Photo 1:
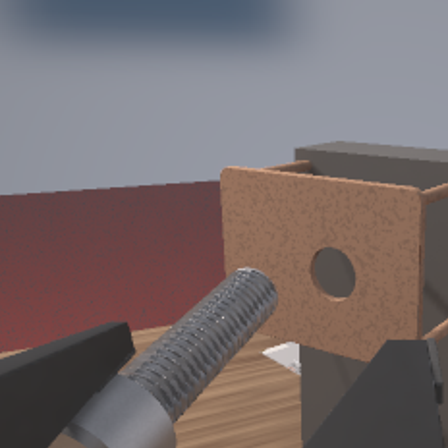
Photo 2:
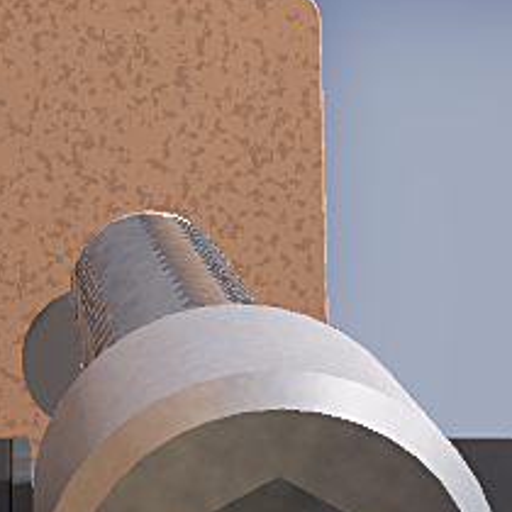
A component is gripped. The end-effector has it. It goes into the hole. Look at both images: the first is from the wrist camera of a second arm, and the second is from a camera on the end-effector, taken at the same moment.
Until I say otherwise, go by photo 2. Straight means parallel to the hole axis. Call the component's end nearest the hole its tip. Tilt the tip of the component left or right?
Left
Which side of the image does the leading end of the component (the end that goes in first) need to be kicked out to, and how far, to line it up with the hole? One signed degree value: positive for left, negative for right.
7.8°
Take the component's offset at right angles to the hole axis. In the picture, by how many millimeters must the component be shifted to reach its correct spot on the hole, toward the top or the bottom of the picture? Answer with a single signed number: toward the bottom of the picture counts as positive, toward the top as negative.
+10 mm
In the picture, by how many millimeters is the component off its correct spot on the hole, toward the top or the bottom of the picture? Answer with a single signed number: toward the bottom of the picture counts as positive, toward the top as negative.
-10 mm
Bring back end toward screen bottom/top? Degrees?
Toward screen top, 14.5°
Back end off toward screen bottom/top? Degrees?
Toward screen bottom, 14.5°
